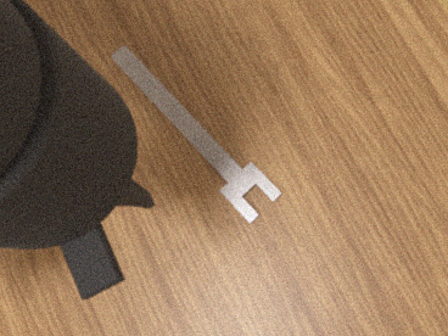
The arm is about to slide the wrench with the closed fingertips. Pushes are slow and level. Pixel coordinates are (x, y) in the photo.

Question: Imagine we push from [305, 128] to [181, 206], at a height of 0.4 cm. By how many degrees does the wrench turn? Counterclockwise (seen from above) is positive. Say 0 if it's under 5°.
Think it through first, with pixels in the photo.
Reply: In the photo, it goes mostly left.
The center of mass is at [196, 135].
The push's line passes below the center of mass.
Pushing left, below the center of mass, turns it clockwise.
Answer: -36
